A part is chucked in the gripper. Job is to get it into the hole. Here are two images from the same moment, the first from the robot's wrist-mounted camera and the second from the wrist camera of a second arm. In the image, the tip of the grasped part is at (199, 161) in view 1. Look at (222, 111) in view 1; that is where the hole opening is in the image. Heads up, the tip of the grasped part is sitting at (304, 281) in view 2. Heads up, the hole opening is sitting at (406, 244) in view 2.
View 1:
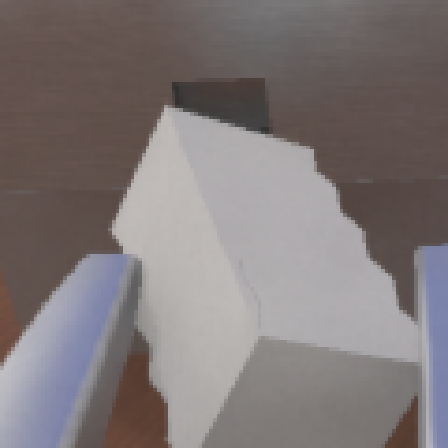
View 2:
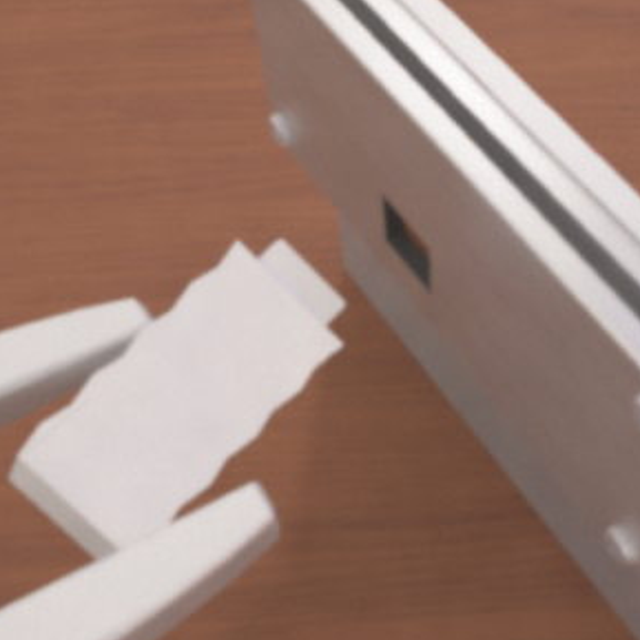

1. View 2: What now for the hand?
Tilt the part's back end 17° up in the image and 13° away from the camera, pivoting on its leading end. Roll it 32° counterclockwise, as seen from its back end. Move the part 2 mm down in the image and 2 mm away from the camera. Then push it straight in.
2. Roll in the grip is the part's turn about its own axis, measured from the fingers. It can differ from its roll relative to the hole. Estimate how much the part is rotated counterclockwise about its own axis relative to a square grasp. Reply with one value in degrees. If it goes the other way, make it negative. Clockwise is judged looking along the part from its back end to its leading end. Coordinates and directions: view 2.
-32
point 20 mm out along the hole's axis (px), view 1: (202, 178)
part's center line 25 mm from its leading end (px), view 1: (241, 259)
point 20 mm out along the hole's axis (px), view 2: (305, 293)
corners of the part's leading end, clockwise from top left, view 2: (282, 239), (344, 302), (324, 321), (265, 261)
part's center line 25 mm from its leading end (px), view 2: (202, 382)
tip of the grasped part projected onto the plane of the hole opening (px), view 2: (405, 232)
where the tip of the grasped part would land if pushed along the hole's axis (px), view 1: (219, 95)
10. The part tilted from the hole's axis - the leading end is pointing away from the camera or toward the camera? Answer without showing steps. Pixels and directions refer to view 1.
away
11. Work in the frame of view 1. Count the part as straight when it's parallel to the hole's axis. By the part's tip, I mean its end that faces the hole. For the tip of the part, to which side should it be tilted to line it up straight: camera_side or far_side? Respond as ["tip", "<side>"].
["tip", "camera_side"]
